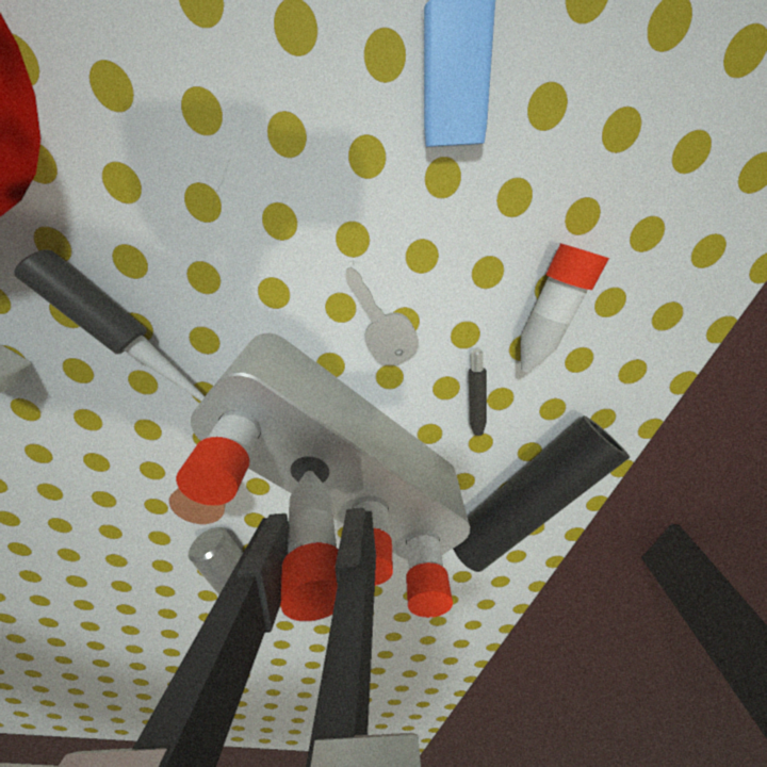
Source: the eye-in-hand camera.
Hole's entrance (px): [309, 471]
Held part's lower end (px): [309, 474]
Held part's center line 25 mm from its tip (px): [311, 519]
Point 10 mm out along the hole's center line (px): [305, 488]
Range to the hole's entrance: 16.7 cm
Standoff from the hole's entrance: 2 mm
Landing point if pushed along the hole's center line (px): [309, 471]
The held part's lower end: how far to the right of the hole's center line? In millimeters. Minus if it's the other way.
0
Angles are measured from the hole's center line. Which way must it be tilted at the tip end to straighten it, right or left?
right
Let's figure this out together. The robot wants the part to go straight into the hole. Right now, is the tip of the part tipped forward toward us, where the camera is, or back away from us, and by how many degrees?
Back away from us, 4 degrees.
